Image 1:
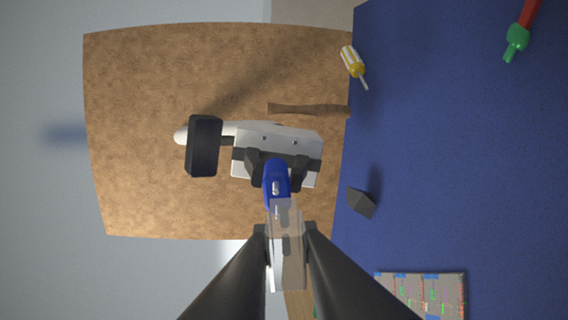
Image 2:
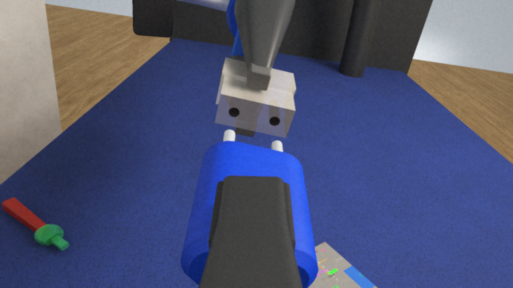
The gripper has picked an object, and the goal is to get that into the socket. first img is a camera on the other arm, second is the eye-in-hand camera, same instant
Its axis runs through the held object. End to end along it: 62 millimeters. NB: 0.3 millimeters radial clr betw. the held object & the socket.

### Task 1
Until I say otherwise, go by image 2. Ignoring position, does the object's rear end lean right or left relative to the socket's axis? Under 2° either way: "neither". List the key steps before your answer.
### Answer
Tip at [253, 138]
20 mm back along its center line: [252, 171]
If it were straight, that would be at [252, 171]
The difference has a component of 0.3 px right
At about 2.9 px/mm, that's 0.3 / 2.9 = 0.1 mm
Its rear end leans asin(0.1 / 20) = 0° that way
So: neither
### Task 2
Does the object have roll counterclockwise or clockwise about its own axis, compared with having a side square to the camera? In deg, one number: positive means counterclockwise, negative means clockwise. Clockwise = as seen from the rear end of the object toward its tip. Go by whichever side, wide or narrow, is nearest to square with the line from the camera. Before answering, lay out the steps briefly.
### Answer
Across its tip, its midline runs from [224, 132] to [281, 145]
Square to the camera, that would run from [223, 138] to [283, 139]
So it's rolled about 13° clockwise
So: -13
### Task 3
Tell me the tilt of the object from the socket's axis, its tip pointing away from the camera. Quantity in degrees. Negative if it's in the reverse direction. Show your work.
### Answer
Tip at [253, 138]
20 mm back along its center line: [252, 171]
If it were straight, that would be at [252, 171]
The difference has a component of 0.0 px farther from the camera
At about 2.25 px/mm, that's 0.0 / 2.25 = 0.0 mm
Its rear end leans asin(0.0 / 20) = 0° that way
So: 0
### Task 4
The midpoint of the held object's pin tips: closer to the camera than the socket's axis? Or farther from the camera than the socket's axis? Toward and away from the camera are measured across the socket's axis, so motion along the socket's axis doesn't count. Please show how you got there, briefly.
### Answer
Image 2: tip at [253, 138], socket at [254, 116]
Image 1: tip at [277, 205], socket at [284, 223]
Let g be the gap along the axis, d the offset away from image 2's camera, and s the offset to the right in image 2
s ≈ -0.1 mm
In image 2 it looks 8.7 mm out along the axis: 0.5 g + 0.86 d = 8.7
In image 1 it looks 13.1 mm out along the axis: 0.5 g - 0.18 d - 0.85 s = 13.1
Solving: g = 24.5 mm, d = -4.1 mm
So: Closer
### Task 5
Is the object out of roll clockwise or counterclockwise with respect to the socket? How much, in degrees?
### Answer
1° clockwise
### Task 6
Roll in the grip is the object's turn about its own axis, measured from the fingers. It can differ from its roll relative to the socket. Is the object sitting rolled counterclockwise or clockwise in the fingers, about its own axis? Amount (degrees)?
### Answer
14° clockwise
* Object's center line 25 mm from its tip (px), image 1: [277, 191]
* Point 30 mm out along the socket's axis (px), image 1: [283, 202]
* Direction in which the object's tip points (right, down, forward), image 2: [0.01, -0.57, 0.82]
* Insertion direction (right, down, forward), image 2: [0.01, -0.57, 0.82]
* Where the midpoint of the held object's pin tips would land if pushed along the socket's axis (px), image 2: [254, 108]
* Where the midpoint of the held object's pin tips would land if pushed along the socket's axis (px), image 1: [277, 222]
